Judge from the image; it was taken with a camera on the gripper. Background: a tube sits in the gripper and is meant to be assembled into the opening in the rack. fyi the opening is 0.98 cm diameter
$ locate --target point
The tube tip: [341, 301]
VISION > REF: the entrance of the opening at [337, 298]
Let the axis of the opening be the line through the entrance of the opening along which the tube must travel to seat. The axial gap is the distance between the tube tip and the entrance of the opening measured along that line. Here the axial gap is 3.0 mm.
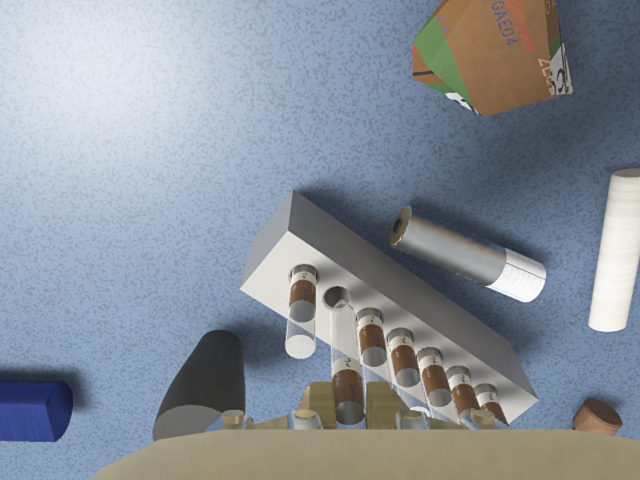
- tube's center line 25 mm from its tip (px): [344, 345]
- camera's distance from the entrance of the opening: 19.2 cm
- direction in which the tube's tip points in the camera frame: [0.00, -0.45, 0.89]
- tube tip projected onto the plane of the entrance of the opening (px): [341, 297]
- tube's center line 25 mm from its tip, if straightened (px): [344, 345]
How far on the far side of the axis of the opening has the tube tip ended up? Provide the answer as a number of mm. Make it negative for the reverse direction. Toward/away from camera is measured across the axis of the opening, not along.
-0.5
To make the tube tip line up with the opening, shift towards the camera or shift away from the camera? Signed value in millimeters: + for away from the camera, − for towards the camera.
0.5
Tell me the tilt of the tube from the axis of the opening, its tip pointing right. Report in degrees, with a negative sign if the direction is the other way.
0
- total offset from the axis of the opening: 1.6 mm
